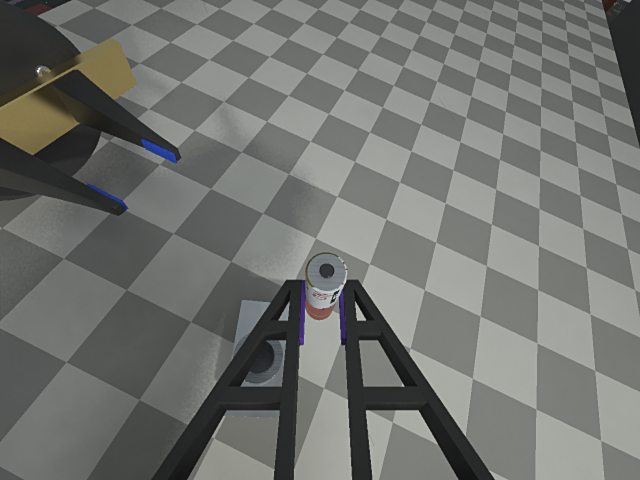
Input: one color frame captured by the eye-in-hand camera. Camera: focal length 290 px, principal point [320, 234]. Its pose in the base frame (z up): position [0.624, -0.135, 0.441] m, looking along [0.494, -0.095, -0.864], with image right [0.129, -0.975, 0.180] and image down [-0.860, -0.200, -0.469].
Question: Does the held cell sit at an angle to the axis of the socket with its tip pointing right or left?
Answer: right
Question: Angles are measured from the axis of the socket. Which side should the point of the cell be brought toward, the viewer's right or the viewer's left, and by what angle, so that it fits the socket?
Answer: The viewer's left, 8°
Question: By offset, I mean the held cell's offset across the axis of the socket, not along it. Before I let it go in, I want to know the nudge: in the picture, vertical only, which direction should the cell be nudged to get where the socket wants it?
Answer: Down
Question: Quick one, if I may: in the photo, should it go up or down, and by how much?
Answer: Down, 17.3 mm
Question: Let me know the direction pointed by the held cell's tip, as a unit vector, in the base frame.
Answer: [0.08, -0.13, -0.99]
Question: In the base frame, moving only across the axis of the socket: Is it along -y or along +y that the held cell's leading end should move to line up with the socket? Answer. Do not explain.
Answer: +y
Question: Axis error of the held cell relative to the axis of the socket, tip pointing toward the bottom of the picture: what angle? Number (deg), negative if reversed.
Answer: -4
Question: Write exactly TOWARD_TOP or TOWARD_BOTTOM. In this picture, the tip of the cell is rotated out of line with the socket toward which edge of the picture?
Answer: TOWARD_TOP
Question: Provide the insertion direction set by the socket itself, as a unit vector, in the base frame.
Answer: [0.00, 0.00, -1.00]
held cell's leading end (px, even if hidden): [319, 306]
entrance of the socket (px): [258, 356]
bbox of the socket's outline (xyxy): [242, 339, 274, 373]
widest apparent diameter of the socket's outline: 35 px
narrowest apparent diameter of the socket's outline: 31 px
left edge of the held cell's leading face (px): [306, 306]
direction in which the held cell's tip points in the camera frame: [-0.05, 0.42, 0.91]
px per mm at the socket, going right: 2.8
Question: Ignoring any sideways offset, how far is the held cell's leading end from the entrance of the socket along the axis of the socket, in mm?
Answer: Can't tell exactly from nearly end-on: roughly 0 to 12 mm. A look from the side would settle it.
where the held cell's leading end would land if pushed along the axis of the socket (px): [316, 310]
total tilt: 9°
